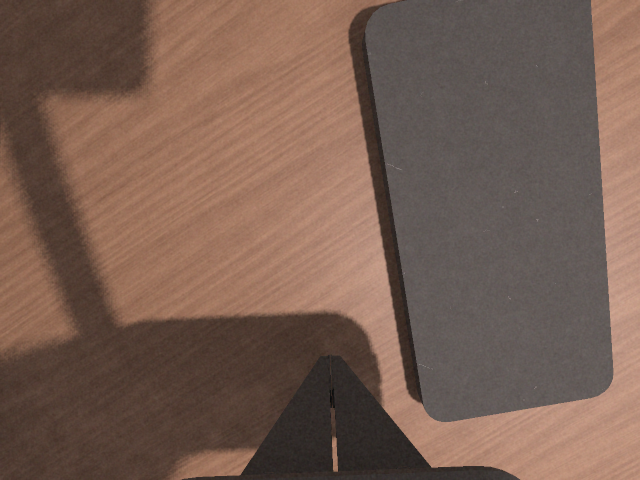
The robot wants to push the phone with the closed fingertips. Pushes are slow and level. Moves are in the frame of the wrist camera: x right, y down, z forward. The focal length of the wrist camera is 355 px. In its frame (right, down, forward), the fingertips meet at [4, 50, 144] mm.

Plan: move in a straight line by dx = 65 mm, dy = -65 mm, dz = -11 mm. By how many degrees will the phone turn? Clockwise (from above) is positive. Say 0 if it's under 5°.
0
